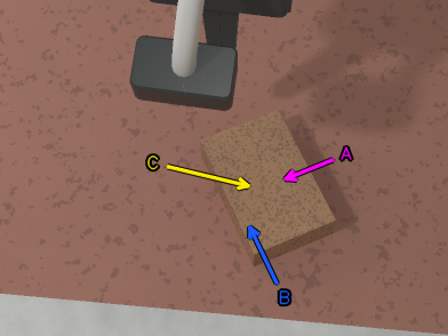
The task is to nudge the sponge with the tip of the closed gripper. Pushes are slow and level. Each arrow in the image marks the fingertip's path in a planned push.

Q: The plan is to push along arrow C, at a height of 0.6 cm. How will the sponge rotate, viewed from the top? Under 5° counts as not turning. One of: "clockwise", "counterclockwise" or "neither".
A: clockwise
